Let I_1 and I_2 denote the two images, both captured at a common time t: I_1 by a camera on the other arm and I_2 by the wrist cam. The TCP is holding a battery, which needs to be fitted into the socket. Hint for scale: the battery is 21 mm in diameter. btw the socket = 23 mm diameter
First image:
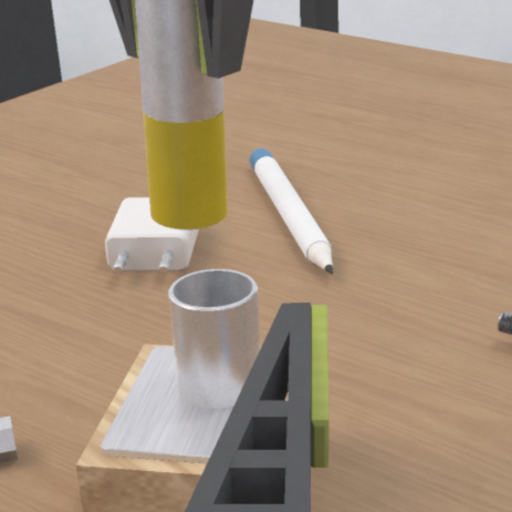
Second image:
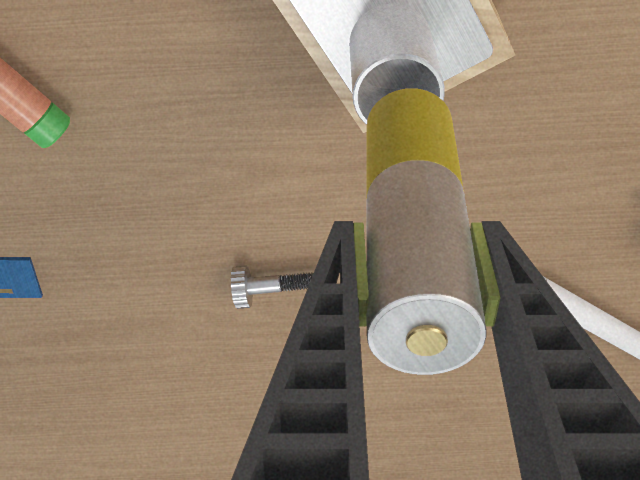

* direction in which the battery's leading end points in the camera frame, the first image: [-0.01, 0.86, 0.52]
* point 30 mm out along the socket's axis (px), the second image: [408, 157]
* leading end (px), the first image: [189, 213]
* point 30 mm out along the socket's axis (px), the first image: [205, 191]
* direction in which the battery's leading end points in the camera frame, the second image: [0.05, -0.65, 0.76]
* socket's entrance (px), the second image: [398, 96]
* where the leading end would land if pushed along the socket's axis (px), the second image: [400, 75]
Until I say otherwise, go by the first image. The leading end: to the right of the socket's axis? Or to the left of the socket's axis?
left
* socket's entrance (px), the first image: [212, 288]
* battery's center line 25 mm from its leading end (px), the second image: [414, 185]
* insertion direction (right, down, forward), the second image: [0.00, -0.65, 0.76]
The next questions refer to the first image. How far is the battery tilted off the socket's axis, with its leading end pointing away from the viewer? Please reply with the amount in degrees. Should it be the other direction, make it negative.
2
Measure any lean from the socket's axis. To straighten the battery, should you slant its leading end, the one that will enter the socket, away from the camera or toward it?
toward
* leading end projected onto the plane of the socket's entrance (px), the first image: [196, 296]
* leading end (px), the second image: [409, 125]
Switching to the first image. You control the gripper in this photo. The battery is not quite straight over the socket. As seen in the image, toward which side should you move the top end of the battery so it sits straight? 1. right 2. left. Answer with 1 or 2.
2
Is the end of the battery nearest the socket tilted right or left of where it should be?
left
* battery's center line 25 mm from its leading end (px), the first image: [184, 127]
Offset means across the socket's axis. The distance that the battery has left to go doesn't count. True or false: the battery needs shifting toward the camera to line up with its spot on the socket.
False
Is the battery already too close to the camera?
Yes
